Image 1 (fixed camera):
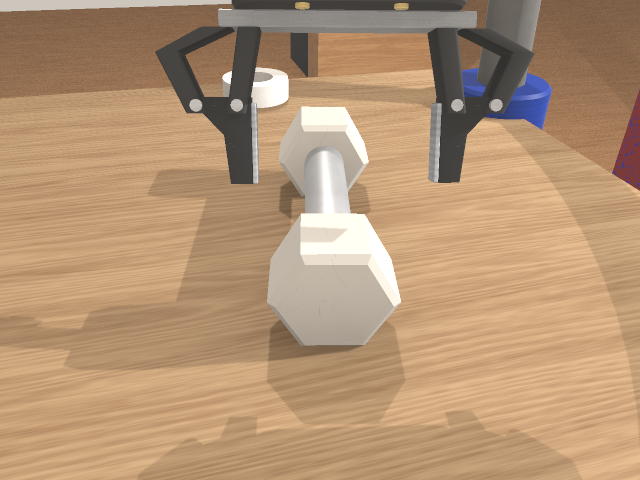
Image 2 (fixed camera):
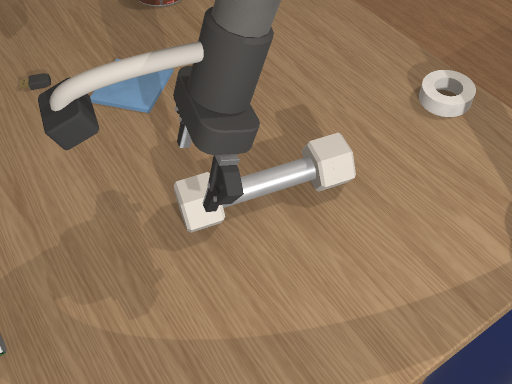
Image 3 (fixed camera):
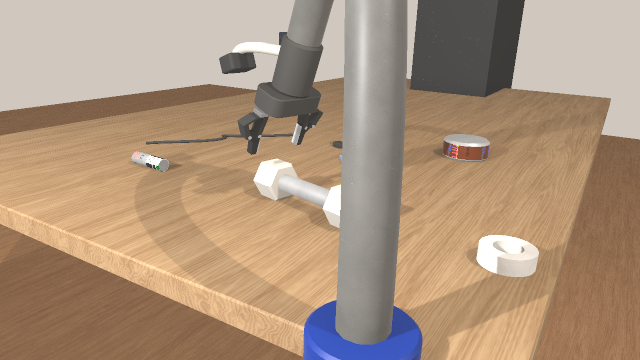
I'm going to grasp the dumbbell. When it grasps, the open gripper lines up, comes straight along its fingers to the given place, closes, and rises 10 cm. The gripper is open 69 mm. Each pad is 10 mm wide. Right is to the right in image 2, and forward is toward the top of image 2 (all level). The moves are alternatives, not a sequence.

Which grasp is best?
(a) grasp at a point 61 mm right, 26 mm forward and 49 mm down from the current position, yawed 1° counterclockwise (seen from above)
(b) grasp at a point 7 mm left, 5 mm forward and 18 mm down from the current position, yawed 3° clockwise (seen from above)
(a)
